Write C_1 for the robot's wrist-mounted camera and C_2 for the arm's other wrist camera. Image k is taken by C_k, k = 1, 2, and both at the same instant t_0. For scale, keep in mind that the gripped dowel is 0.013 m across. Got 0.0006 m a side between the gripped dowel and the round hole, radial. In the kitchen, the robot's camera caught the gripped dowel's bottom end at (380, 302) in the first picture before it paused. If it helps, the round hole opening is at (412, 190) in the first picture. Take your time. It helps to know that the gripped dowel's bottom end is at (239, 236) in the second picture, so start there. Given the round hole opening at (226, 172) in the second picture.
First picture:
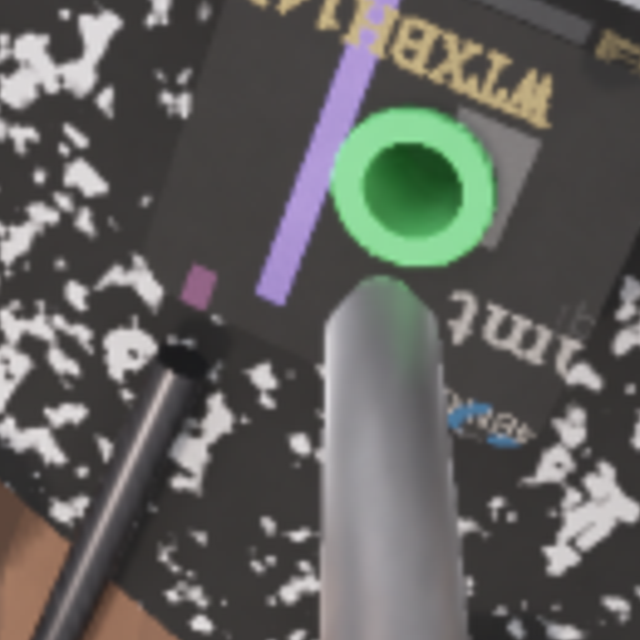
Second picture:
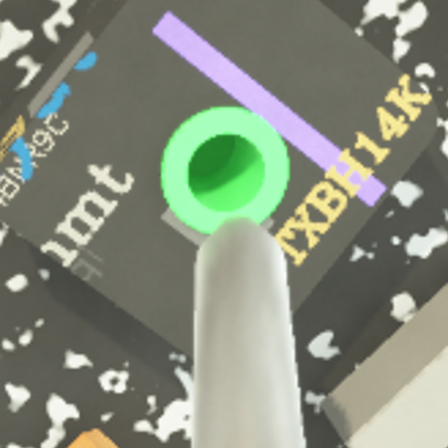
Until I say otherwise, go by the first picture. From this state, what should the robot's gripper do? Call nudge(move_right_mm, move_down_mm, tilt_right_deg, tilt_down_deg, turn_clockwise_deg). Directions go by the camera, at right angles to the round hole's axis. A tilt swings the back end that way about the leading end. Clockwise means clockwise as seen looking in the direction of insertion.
nudge(-3.3, -3.2, -16, -6, 0)
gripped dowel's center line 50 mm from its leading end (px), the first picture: (391, 581)
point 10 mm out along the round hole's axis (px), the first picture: (394, 216)
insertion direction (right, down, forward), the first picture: [0.29, -0.26, 0.92]
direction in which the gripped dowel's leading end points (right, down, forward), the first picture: [0.01, -0.37, 0.93]
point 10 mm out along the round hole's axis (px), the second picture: (238, 188)
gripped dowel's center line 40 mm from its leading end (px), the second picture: (246, 410)
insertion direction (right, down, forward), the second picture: [-0.19, -0.15, 0.97]
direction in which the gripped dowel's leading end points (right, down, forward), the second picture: [0.01, -0.37, 0.93]
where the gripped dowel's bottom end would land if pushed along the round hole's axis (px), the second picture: (203, 185)
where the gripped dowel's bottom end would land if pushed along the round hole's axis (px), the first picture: (435, 215)
